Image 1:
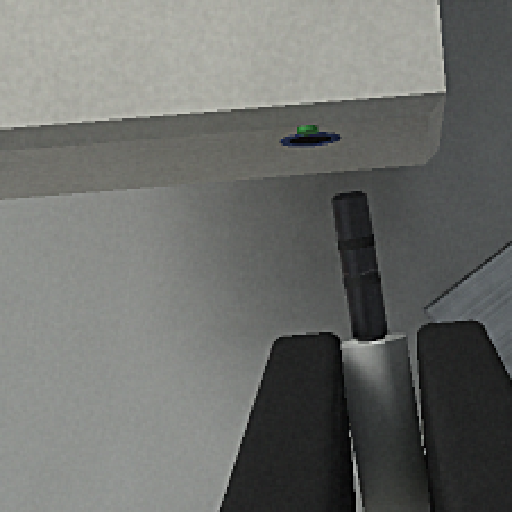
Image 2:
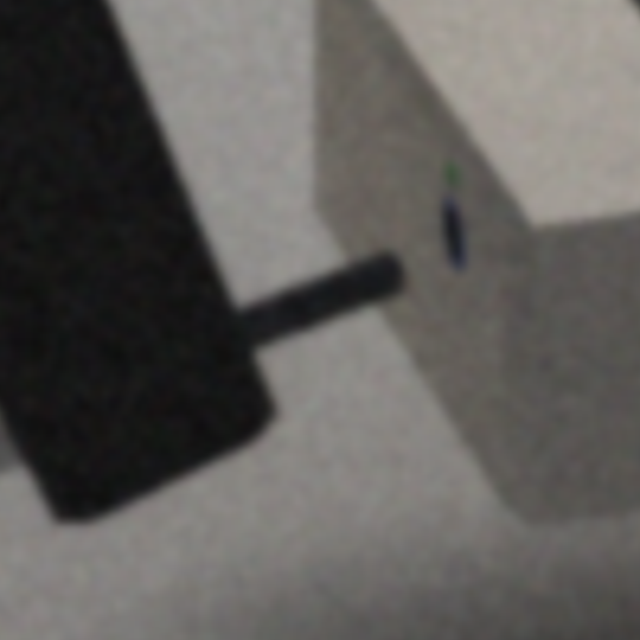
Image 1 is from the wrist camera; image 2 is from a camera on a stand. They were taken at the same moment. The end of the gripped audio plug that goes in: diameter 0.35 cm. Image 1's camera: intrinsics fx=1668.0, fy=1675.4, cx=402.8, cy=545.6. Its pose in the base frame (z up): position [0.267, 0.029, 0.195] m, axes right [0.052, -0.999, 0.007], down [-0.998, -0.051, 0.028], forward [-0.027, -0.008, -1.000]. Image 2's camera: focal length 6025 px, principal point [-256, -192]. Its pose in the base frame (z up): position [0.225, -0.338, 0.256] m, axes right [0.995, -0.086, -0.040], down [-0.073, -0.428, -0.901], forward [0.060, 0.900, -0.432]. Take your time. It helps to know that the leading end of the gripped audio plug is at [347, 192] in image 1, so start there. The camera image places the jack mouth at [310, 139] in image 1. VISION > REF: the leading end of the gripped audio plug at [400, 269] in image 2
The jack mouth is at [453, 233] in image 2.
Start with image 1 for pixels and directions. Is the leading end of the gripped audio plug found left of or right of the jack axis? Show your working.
Tip at [347, 192], jack at [310, 139]
Gap along the axis ≈ 5.1 mm
Pushed straight in, it lands at [343, 137]
Its miss has a component of 33.3 px right
Scale that way ≈ 10.66 px/mm
Offset = 33.3 / 10.66 = 3.1 mm
Answer: Right
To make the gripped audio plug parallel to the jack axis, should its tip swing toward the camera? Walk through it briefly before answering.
If it were straight, the gripped audio plug would be seen about 80° from end-on
It's seen about 91° from end-on
Its tail end leans 91 - 80 = 11° away from the camera, so its tip points toward the camera
Answer: No
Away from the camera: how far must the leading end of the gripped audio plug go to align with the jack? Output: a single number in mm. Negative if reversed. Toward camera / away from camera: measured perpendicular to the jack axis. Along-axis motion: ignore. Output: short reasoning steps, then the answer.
Image 1: tip at [347, 192], jack at [310, 139]
Image 2: tip at [400, 269], jack at [453, 233]
Let g be the gap along the axis, d the offset away from image 1's camera, and s the offset to the right in image 1
s ≈ 3.1 mm
In image 1 it looks 5.1 mm out along the axis: 0.98 g + 0.21 d = 5.1
In image 2 it looks 2.0 mm across the axis (down is positive): 0.84 d + 0.53 s = 2.0
Solving: g = 5.1 mm, d = 0.4 mm
Answer: -0.4
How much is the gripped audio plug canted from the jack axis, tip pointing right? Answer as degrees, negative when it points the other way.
-4
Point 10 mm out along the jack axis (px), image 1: [319, 246]
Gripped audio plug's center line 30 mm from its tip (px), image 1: [396, 502]
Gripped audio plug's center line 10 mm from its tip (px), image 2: [273, 318]
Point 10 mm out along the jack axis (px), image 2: [322, 252]
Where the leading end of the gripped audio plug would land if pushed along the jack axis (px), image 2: [467, 258]
